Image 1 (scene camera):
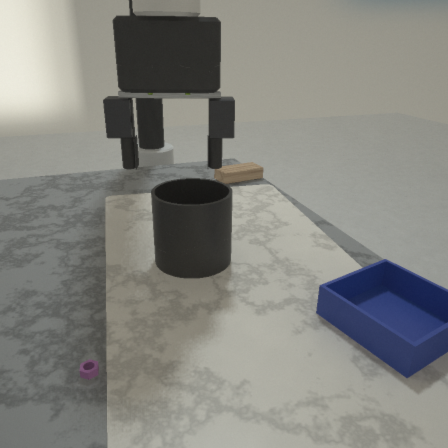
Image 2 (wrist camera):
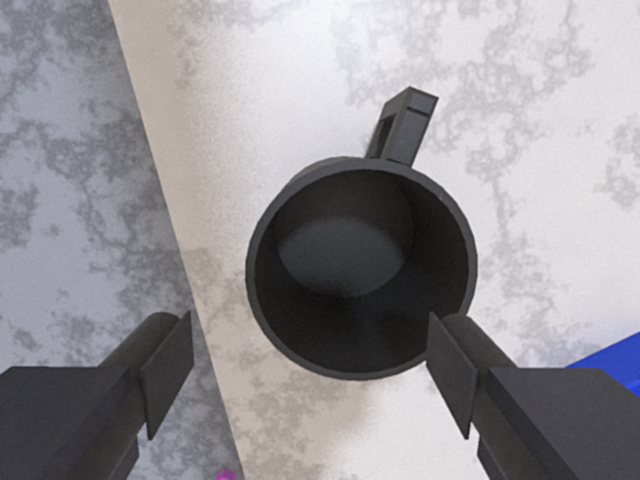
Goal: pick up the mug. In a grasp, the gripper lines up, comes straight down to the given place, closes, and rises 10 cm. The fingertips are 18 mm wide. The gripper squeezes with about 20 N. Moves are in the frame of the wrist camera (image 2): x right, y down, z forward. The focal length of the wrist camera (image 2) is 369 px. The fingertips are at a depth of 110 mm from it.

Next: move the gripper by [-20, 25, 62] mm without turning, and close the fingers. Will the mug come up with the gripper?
No
